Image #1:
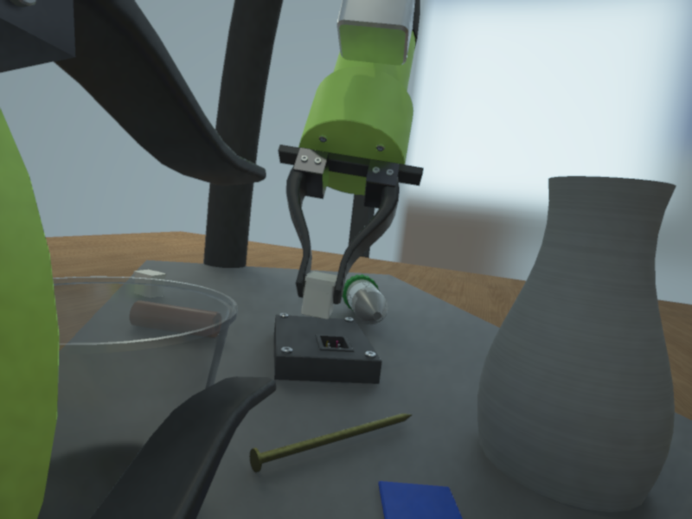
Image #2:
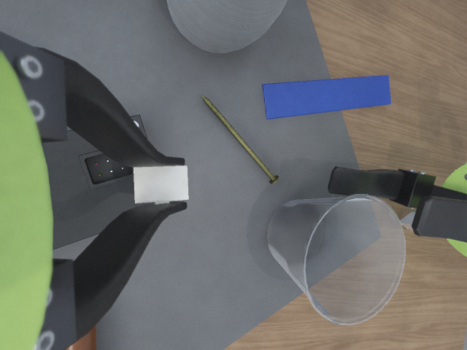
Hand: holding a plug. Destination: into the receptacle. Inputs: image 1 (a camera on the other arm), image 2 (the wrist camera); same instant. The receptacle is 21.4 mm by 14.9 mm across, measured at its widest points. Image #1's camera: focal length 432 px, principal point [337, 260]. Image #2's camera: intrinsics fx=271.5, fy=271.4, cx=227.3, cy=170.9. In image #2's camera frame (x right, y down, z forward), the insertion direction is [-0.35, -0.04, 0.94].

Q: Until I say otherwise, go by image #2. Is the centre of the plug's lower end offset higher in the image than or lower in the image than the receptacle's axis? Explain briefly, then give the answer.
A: Leading end at [157, 183], receptacle at [109, 166]
Gap along the axis ≈ 22.4 mm
Pushed straight in, it lands at [153, 179]
Its miss has a component of 14.2 px toward the bottom of the picture
Scale that way ≈ 1.79 px/mm
Offset = 14.2 / 1.79 = 7.9 mm
Answer: Lower
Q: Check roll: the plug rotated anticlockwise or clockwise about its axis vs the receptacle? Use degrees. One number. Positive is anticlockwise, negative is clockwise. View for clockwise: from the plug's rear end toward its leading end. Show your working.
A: Across its leading end, its midline runs from [157, 168] to [158, 197]
Matched to the receptacle, that would run from [153, 169] to [162, 196]
So it's rolled about 15° clockwise
Answer: -15
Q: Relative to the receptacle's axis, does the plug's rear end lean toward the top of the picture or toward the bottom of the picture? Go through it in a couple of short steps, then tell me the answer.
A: Leading end at [157, 183]
10 mm back along its center line: [159, 183]
If it were straight, that would be at [160, 184]
The difference has a component of 1.3 px toward the top of the picture
At about 2.15 px/mm, that's 1.3 / 2.15 = 0.6 mm
Its rear end leans asin(0.6 / 10) = 3° that way, so its leading end points toward the bottom of the picture
Answer: Up
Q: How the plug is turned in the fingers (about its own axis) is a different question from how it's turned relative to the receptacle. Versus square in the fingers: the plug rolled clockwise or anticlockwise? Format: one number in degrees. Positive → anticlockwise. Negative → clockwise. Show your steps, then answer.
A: Across its leading end, its midline runs from [157, 168] to [158, 197]
Square in the fingers, that would run from [157, 168] to [158, 197]
So it's rolled about 0°
Answer: 0
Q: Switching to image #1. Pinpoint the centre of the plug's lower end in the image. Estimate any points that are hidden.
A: [317, 312]
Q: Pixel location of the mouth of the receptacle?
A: [334, 341]
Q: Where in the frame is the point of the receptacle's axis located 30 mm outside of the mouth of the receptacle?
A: [339, 292]
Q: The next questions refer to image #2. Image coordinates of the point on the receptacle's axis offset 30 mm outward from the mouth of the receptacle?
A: [105, 167]
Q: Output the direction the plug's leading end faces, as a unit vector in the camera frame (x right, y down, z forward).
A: [-0.33, 0.02, 0.94]
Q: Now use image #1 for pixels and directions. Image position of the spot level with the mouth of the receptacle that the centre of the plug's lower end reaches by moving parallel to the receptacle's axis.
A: [313, 352]
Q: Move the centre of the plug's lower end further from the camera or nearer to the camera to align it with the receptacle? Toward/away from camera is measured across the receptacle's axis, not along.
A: Further
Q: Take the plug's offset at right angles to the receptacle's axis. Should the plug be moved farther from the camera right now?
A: Yes
